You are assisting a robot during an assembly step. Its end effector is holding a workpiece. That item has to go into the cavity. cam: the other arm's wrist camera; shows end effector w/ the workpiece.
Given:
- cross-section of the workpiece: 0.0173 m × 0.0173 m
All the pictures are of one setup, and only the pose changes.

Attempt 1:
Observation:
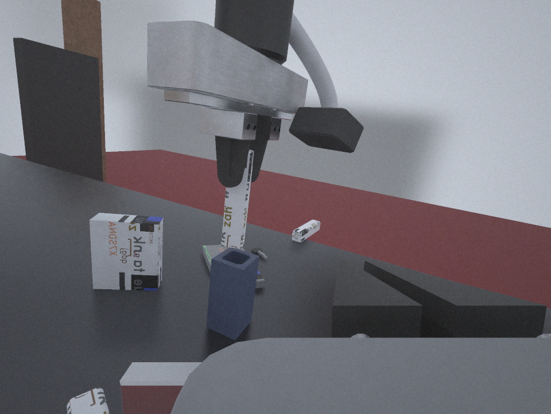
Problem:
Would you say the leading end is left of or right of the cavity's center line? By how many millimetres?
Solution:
3.9 mm left

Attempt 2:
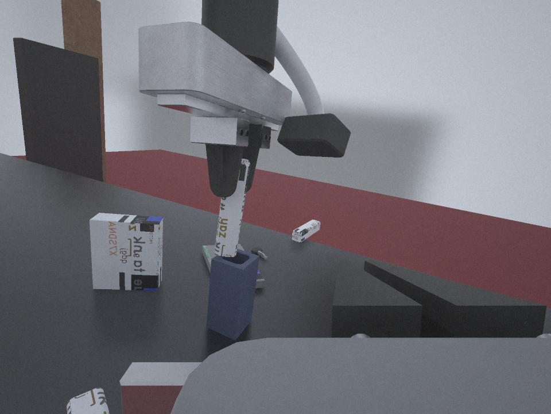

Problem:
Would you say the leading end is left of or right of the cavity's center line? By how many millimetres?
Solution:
9.3 mm left

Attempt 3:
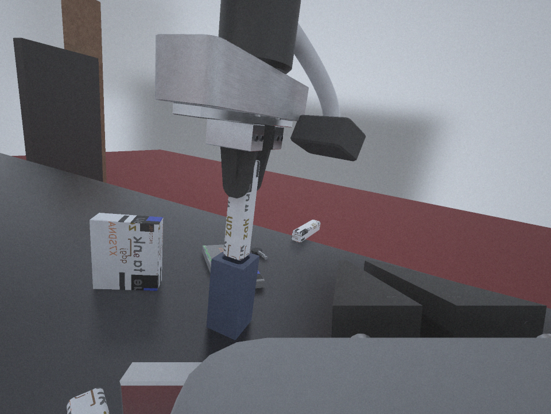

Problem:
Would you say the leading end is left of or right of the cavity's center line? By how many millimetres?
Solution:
0.0 mm

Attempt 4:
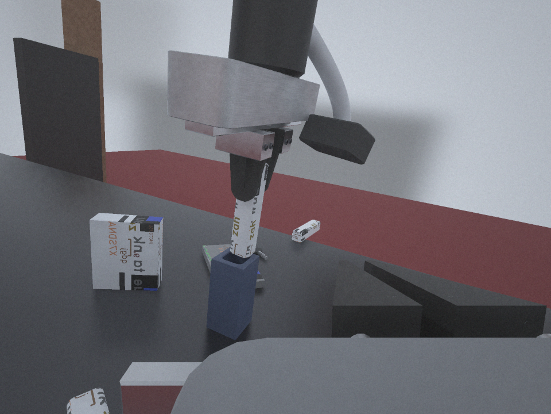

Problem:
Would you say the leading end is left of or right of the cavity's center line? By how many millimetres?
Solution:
4.7 mm right

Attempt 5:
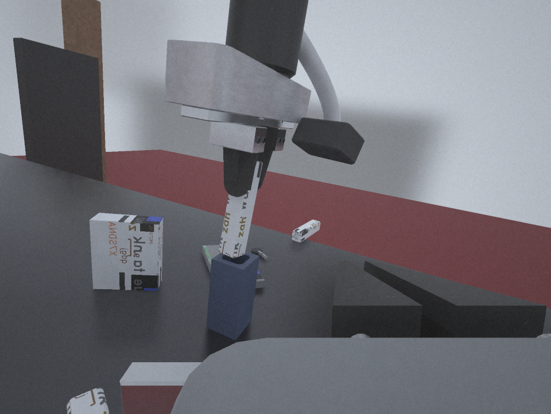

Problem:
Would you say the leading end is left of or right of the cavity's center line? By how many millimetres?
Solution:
4.0 mm left

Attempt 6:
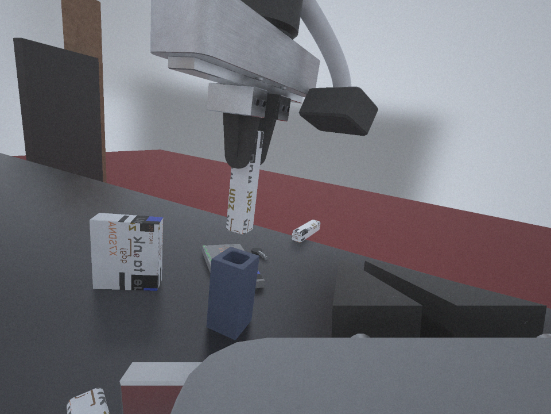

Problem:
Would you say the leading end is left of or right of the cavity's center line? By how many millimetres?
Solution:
0.3 mm right

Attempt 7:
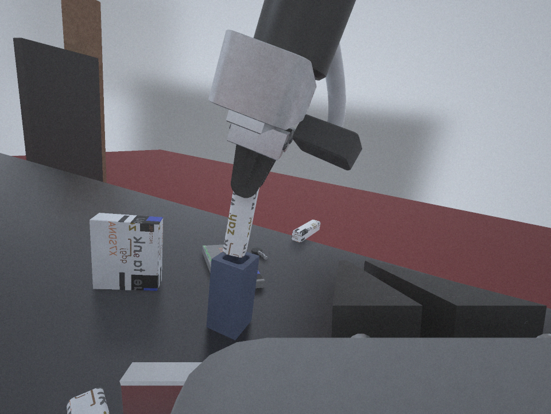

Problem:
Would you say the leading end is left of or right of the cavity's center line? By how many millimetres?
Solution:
1.6 mm left

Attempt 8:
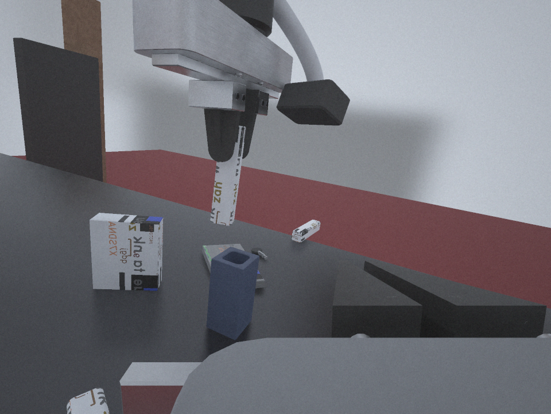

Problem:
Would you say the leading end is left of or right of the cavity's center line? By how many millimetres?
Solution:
13.9 mm left
